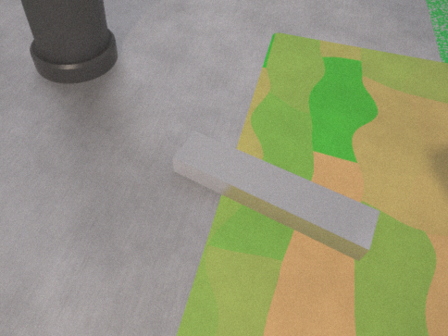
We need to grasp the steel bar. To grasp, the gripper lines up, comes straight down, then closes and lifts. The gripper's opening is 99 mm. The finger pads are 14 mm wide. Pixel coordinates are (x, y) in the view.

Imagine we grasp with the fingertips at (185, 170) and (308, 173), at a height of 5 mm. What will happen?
A finger hits the steel bar on the way in.
